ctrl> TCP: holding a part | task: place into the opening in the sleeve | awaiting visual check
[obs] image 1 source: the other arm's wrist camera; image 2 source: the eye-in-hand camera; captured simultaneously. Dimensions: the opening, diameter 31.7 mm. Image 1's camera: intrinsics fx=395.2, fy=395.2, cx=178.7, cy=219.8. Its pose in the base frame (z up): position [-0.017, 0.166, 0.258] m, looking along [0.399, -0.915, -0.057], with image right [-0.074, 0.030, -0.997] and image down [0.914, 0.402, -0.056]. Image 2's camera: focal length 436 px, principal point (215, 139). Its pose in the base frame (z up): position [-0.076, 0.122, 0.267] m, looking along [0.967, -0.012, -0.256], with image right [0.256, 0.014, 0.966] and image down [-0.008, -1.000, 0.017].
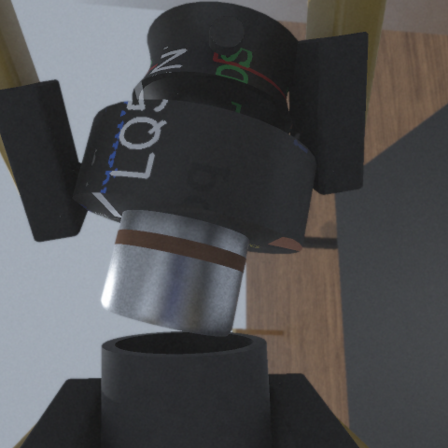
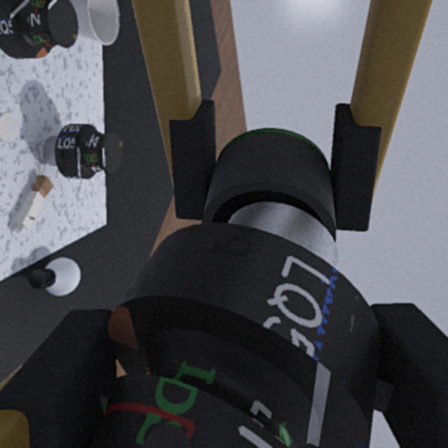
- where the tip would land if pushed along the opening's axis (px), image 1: (165, 342)
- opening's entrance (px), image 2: (267, 234)
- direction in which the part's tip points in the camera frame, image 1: [-0.22, 0.96, -0.16]
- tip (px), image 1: (165, 320)
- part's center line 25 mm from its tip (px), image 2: (251, 324)

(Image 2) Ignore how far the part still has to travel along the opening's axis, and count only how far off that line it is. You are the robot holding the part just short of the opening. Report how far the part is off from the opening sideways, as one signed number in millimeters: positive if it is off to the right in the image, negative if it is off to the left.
+4.1 mm

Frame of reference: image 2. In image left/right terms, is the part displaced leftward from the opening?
No

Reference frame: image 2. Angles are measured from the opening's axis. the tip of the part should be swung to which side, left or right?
left
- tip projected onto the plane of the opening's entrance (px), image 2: (282, 230)
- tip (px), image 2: (281, 244)

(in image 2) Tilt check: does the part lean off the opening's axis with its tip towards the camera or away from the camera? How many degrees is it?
1° towards
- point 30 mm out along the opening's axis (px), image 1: (180, 213)
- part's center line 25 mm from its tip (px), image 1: (188, 215)
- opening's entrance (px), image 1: (183, 341)
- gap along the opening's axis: 5.0 mm
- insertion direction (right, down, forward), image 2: [0.15, -0.54, 0.82]

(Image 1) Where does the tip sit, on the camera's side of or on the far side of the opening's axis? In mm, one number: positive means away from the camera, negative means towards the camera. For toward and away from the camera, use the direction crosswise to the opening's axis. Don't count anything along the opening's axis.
-1.6

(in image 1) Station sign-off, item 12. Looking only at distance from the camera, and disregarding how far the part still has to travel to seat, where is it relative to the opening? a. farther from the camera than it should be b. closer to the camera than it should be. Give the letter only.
b
